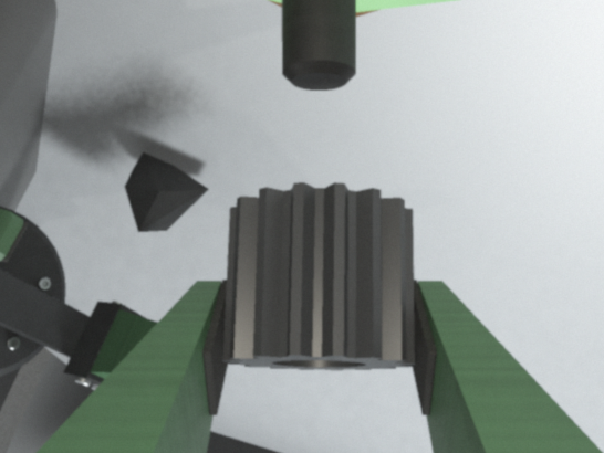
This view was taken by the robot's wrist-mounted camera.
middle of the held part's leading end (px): (321,214)
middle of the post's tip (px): (319,82)
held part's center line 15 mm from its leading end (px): (319,308)
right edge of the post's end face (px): (347,82)
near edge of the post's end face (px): (318,72)
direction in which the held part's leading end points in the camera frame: [0.02, -0.98, 0.20]
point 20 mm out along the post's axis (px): (319,200)
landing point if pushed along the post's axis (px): (321,67)

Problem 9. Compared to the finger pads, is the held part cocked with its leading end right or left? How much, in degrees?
1° right

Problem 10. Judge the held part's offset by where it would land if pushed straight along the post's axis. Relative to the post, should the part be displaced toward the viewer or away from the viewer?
Away from the viewer

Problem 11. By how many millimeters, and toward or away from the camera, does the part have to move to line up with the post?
7.2 mm away from the camera.

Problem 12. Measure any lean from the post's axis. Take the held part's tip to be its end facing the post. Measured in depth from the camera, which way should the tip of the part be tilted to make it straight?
Toward the camera

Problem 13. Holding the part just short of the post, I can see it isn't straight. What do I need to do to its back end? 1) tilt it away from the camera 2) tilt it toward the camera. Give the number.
1
